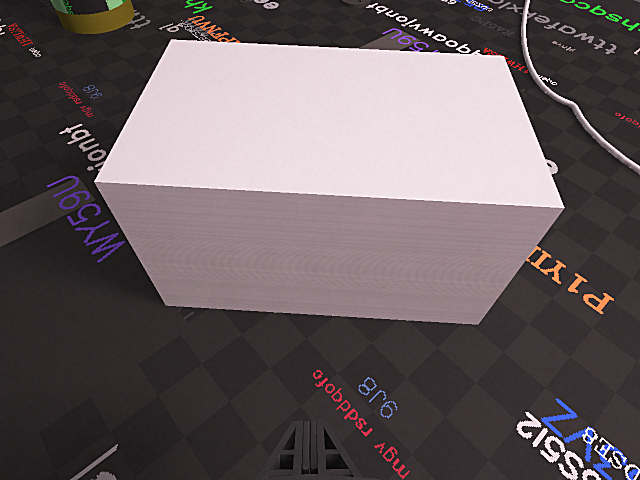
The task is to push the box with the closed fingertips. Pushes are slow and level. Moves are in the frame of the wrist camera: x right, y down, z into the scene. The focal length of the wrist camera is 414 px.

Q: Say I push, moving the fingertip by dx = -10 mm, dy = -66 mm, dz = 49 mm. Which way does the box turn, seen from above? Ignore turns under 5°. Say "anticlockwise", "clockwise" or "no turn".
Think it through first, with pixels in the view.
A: The push goes from (309, 443) to (286, 204).
In the view, it goes mostly up.
The center of mass is at (328, 185). Projected to the push's height, it's at (329, 162).
The push's line passes left of the center of mass.
Pushing up, left of the center of mass, turns it clockwise.
Answer: clockwise

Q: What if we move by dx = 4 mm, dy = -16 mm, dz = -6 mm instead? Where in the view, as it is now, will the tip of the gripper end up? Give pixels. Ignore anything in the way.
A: (324, 391)

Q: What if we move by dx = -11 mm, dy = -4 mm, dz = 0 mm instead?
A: (267, 429)

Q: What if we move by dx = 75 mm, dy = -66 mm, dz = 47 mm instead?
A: (515, 204)

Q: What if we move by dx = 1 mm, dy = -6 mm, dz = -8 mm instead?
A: (314, 435)
